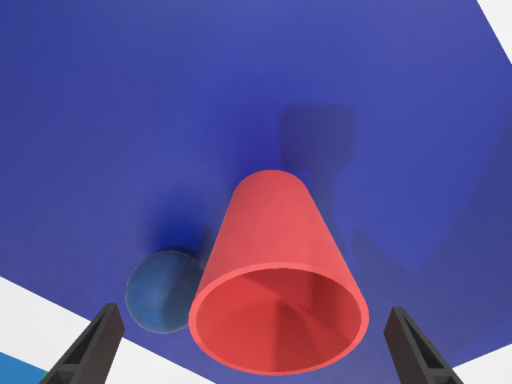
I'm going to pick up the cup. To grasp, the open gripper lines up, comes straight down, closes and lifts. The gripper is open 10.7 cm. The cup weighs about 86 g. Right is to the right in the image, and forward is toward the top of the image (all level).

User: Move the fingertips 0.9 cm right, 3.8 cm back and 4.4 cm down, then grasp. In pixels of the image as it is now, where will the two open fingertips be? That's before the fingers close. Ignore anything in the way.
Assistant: [178, 292] and [362, 295]

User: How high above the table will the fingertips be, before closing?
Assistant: 7.9 cm

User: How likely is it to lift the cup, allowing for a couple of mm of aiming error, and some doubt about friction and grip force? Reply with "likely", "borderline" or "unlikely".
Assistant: likely

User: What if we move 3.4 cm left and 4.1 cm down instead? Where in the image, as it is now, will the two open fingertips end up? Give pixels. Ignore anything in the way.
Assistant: [84, 247] and [293, 250]

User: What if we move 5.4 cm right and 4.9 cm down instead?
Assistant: [255, 238] and [457, 240]
